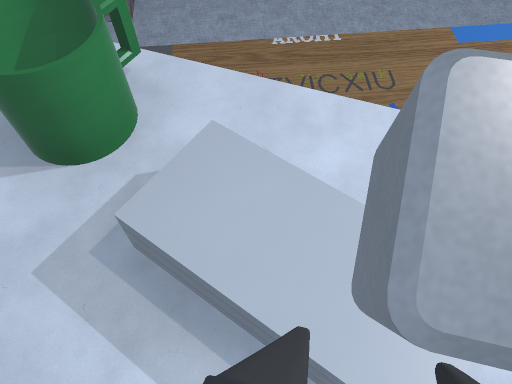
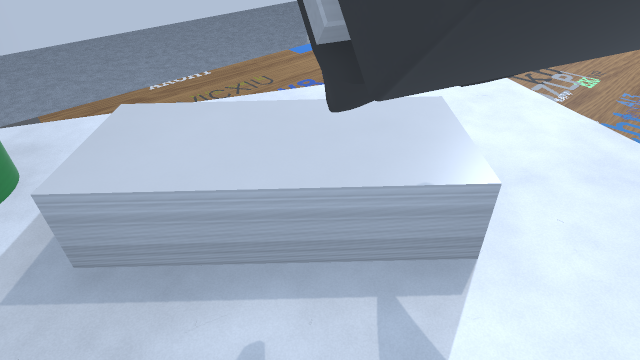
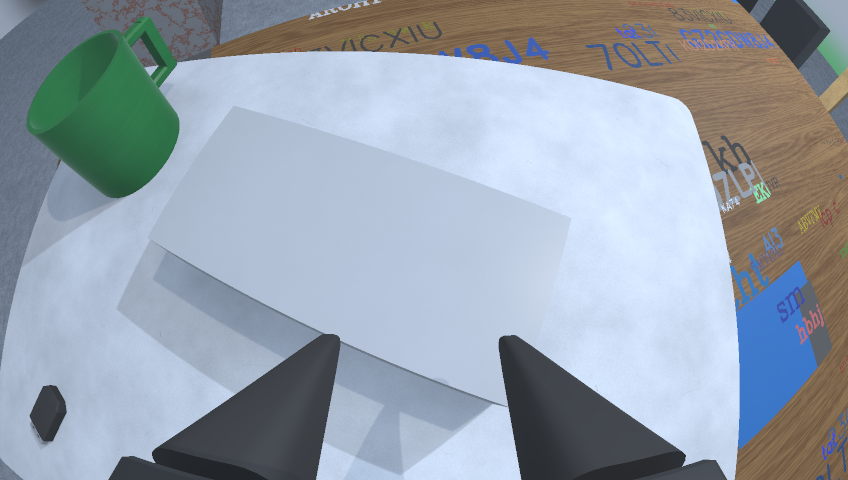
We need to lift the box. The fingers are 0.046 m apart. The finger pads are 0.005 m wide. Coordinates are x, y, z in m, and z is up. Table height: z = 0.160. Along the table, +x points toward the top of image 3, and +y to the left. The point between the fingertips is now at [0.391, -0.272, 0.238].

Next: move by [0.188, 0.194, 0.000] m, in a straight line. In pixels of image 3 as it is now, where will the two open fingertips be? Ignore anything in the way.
[110, 29] and [157, 13]

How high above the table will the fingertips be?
0.078 m

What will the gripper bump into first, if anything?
The mug

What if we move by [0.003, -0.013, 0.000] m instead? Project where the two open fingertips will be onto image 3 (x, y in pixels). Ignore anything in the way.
[384, 331] and [539, 329]

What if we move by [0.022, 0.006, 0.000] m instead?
[326, 267] and [476, 269]

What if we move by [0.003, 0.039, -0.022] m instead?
[249, 334] and [372, 341]

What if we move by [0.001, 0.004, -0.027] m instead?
[344, 347] and [473, 349]

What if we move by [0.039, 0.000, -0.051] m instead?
[367, 267] and [471, 268]

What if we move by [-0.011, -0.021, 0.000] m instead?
[411, 379] and [567, 373]

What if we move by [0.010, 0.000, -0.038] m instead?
[360, 327] and [478, 328]
